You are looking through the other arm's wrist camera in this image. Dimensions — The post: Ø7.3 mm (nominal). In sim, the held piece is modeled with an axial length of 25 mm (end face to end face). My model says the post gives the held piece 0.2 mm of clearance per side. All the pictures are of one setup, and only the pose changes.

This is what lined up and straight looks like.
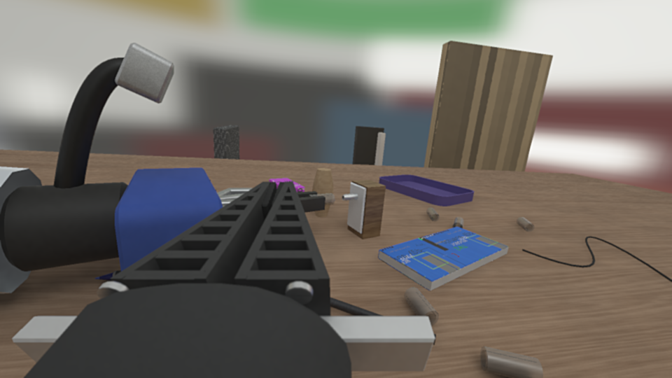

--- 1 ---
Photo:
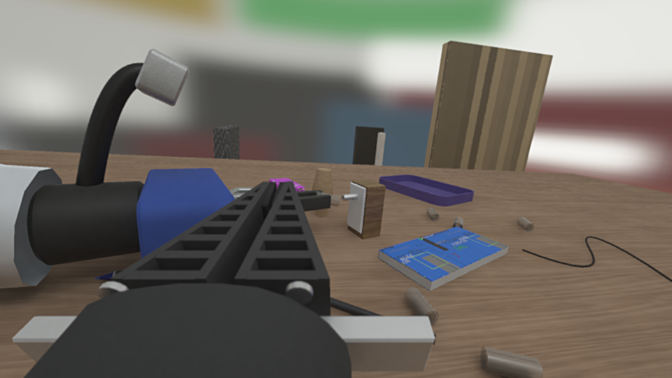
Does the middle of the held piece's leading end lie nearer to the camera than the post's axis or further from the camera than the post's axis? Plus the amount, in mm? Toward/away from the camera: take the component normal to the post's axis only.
further, 1.7 mm

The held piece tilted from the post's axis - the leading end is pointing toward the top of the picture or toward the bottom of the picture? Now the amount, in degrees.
down, 16°
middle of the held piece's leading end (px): (338, 201)
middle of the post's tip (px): (343, 197)
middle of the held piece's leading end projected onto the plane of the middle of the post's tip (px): (342, 200)

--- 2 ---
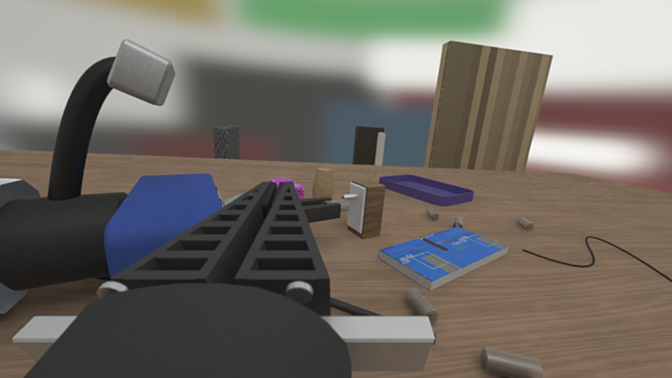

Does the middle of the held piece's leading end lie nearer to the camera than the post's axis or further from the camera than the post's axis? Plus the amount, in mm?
nearer, 22.7 mm

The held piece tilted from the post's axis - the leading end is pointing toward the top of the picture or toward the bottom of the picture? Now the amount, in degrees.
0°
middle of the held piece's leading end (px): (346, 205)
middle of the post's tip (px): (343, 197)
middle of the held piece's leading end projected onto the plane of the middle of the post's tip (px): (356, 204)

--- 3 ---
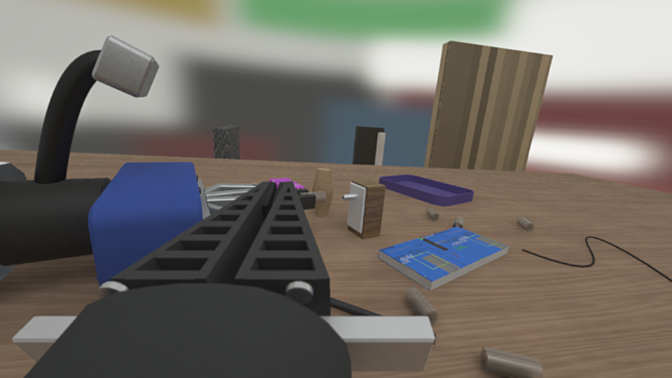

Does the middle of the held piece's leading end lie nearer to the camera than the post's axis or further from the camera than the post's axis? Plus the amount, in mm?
nearer, 0.2 mm

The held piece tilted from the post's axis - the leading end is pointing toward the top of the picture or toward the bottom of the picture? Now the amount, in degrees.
0°
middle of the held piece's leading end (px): (323, 197)
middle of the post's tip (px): (343, 197)
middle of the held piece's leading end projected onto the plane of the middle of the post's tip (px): (343, 195)

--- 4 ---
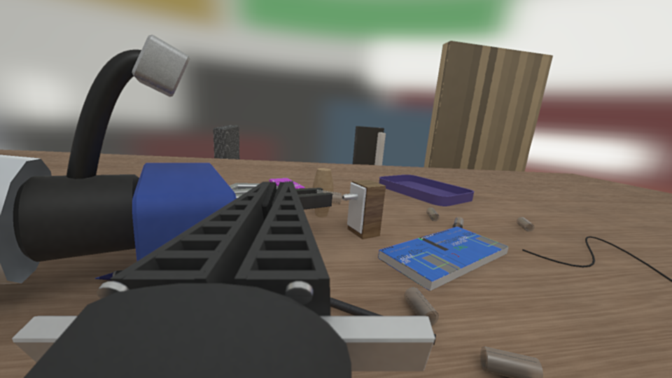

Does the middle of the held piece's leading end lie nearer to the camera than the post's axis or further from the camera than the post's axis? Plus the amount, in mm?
nearer, 5.9 mm

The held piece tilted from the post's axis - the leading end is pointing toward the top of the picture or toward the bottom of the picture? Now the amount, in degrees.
down, 13°
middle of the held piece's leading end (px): (340, 198)
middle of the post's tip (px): (343, 197)
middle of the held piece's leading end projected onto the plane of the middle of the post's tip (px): (346, 198)

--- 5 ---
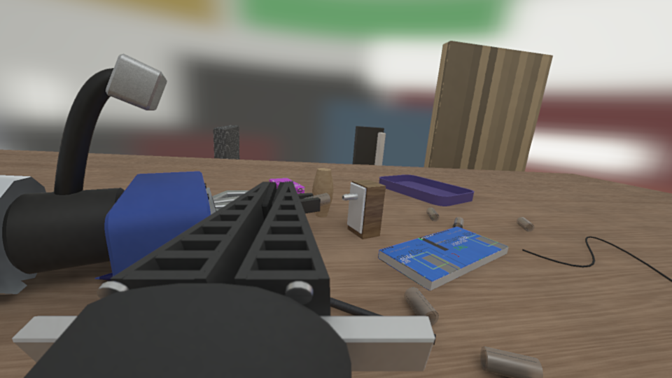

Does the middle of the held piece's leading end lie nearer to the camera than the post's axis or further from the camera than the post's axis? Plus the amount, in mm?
further, 2.6 mm

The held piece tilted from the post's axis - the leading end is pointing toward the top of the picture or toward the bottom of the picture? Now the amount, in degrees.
up, 8°
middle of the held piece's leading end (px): (327, 198)
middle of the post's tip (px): (343, 197)
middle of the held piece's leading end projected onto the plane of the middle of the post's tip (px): (341, 197)

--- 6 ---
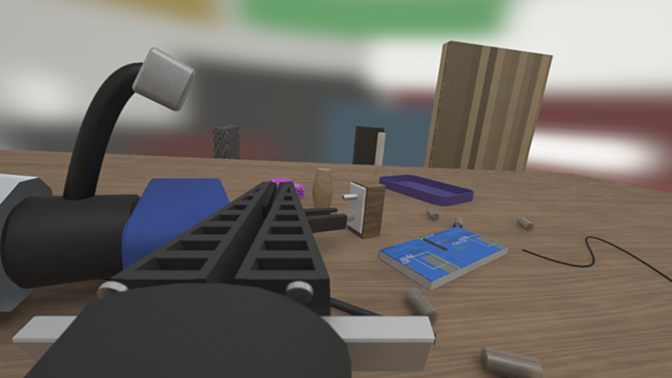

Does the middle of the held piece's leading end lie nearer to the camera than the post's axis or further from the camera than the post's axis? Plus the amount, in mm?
nearer, 22.6 mm

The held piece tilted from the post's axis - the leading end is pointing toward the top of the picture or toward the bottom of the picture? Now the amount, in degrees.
up, 5°
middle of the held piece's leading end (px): (351, 214)
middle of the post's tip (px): (343, 197)
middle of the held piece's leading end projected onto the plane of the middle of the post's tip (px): (357, 213)

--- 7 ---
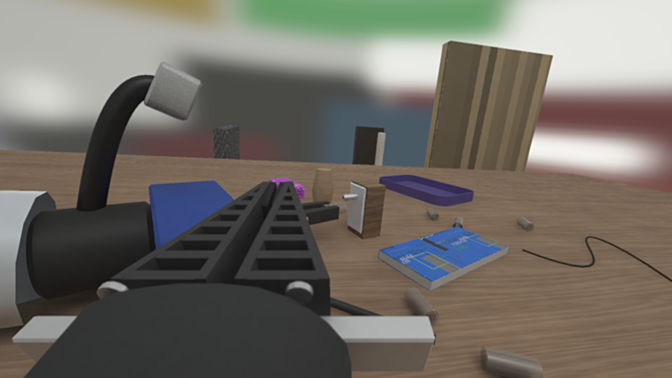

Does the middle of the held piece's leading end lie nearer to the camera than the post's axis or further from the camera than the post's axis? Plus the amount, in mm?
nearer, 0.2 mm

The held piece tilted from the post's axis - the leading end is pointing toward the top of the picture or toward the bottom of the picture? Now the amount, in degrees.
up, 2°
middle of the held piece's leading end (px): (343, 207)
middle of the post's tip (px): (343, 197)
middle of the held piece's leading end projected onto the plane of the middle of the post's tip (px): (344, 207)
